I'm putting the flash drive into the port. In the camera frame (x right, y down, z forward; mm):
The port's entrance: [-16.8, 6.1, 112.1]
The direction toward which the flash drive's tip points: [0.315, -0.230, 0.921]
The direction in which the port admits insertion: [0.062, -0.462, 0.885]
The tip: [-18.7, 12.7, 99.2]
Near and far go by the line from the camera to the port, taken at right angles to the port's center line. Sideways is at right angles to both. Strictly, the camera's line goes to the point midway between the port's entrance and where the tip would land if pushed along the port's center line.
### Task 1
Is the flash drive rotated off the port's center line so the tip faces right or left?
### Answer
right
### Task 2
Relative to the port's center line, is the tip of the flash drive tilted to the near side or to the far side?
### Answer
far side
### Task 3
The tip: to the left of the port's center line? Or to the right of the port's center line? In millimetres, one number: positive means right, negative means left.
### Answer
-0.9
